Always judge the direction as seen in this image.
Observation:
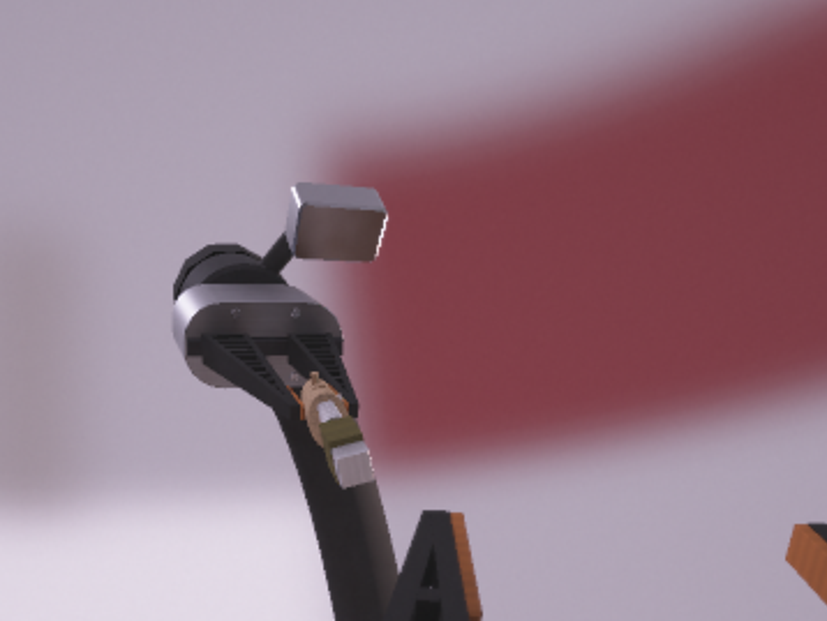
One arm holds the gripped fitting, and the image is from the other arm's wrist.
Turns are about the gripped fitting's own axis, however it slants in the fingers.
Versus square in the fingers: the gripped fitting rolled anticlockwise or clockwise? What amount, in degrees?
Anticlockwise, 15°
